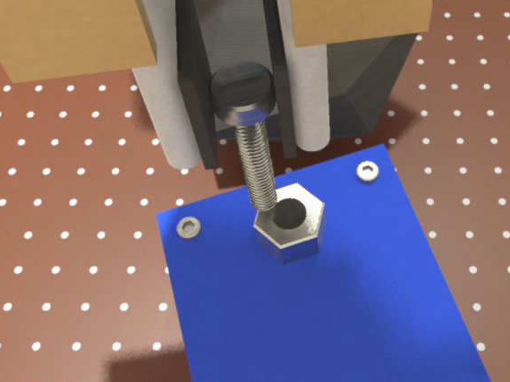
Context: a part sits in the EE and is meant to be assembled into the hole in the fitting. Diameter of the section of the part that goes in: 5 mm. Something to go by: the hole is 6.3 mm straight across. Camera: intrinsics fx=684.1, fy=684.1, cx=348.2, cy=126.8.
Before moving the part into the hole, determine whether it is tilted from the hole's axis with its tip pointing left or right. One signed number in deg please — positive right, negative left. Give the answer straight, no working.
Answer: -1

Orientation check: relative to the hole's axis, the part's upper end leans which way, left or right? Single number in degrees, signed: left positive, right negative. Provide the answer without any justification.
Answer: -1

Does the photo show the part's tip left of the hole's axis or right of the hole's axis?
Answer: left

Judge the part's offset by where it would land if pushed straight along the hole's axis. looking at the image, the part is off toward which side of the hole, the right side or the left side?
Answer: the left side

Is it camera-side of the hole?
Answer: No.

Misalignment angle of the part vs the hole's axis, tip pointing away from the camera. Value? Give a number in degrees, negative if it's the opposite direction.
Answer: -2

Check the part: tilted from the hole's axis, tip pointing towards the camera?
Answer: yes

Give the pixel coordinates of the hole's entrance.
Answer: x=289, y=213

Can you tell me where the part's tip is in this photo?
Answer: x=264, y=200

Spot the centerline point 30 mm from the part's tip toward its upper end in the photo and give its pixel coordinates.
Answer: x=243, y=96

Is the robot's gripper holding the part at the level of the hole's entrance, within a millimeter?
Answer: yes

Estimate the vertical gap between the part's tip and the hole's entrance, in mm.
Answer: 0.2 mm

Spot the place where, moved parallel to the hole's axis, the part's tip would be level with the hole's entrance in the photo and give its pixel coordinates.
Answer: x=264, y=200

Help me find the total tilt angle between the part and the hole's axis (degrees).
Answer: 3°
